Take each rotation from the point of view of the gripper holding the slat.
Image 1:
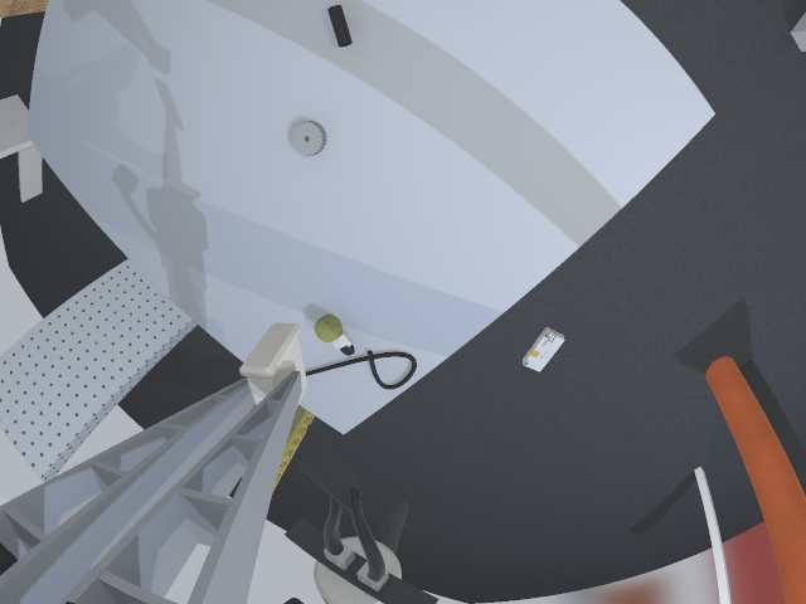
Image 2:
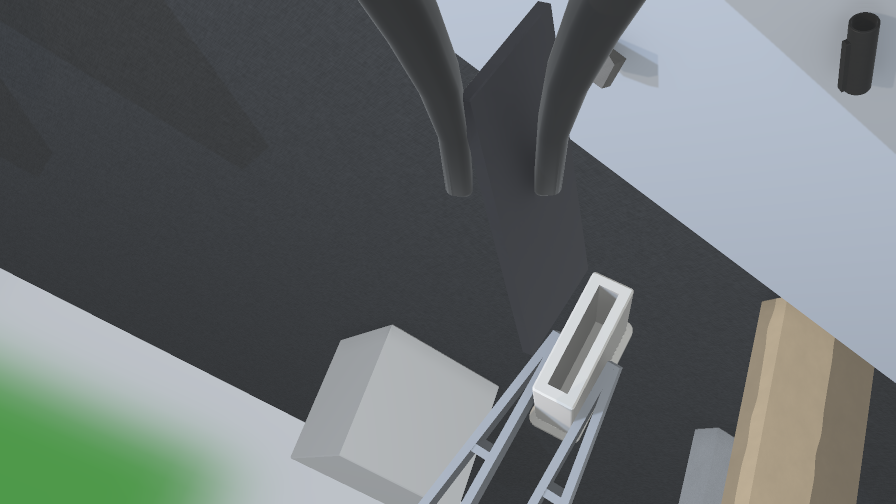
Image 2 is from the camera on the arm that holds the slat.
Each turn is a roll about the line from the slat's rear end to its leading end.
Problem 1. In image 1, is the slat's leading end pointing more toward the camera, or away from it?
toward
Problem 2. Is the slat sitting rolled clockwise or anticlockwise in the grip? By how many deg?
clockwise, 31 deg
